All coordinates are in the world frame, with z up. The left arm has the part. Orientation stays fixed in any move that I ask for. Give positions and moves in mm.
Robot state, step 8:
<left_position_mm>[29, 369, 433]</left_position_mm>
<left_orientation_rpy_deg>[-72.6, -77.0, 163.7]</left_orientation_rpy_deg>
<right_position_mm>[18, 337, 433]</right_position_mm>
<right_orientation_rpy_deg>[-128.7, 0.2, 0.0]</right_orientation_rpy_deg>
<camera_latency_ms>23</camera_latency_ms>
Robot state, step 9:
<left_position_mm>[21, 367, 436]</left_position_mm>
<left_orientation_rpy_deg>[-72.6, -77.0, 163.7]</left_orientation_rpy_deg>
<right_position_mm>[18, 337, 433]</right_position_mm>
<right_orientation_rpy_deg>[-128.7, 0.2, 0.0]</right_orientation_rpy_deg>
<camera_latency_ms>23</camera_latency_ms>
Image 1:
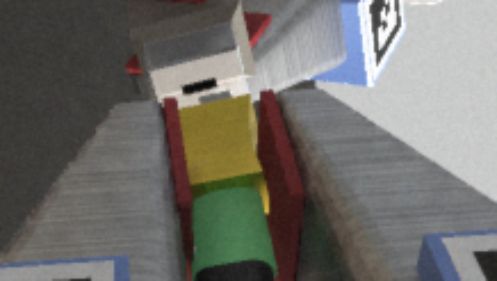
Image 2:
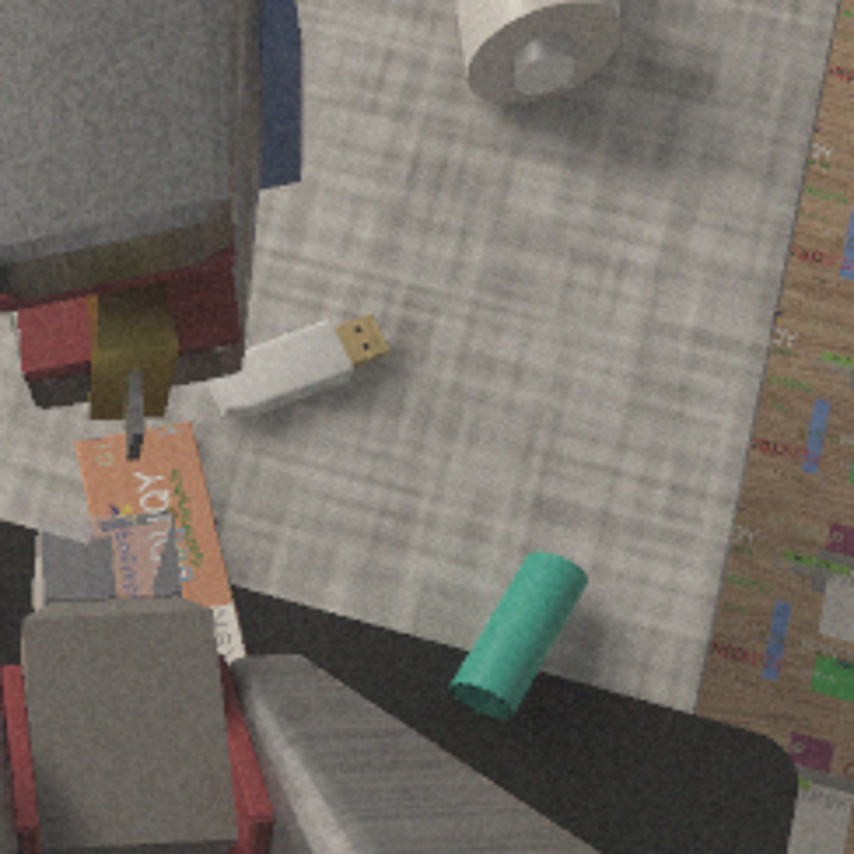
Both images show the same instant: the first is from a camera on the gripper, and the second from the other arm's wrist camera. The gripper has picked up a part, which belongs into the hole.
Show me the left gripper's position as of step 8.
[29, 369, 433]
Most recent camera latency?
23 ms
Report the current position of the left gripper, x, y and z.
[21, 367, 436]
